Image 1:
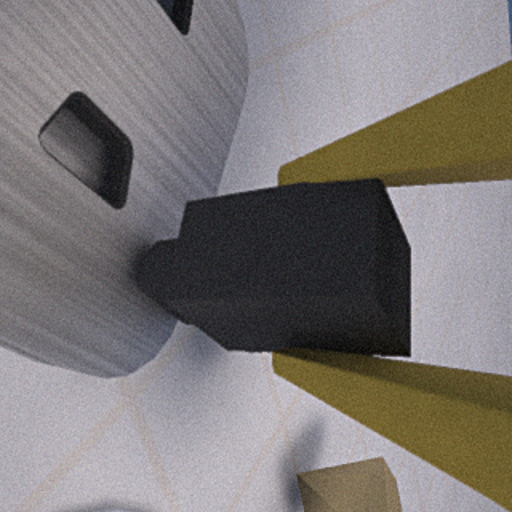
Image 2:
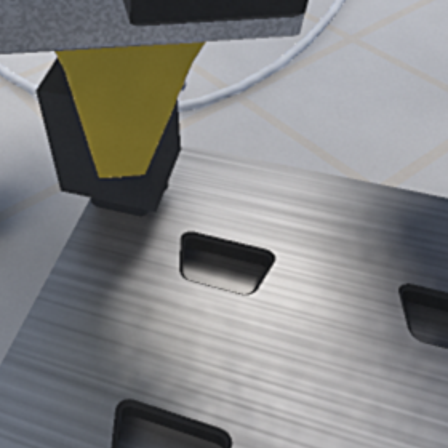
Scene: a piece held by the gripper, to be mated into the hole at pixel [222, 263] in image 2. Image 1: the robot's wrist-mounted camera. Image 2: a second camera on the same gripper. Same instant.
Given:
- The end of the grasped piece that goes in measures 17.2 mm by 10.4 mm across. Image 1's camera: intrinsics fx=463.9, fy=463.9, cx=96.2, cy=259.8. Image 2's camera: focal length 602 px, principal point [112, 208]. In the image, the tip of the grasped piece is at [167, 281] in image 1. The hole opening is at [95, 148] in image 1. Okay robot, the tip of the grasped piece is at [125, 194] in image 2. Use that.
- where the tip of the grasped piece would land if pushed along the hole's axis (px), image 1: [163, 281]
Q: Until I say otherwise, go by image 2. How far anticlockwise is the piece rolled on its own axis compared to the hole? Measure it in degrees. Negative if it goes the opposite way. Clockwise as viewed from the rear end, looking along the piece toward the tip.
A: 0
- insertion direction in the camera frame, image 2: [0.05, 0.68, 0.73]
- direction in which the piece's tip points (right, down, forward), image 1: [-0.73, 0.08, 0.68]
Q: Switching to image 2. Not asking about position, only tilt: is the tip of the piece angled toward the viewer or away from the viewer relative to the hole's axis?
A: away
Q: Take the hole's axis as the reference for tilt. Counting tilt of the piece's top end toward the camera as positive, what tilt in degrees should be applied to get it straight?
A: -5°
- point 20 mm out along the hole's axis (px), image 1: [204, 117]
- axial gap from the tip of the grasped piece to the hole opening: 1 mm
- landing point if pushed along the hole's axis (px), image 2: [125, 197]
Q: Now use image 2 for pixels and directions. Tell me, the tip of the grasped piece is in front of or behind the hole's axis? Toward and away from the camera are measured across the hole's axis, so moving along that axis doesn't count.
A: behind
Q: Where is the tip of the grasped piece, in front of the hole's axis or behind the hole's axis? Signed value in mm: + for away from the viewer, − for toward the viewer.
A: 17
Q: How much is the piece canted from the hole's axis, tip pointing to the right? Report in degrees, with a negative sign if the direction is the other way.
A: 4
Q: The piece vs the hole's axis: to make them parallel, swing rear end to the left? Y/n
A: no
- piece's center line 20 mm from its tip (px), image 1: [279, 274]
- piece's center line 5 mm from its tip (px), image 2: [123, 179]
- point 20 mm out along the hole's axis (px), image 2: [232, 191]
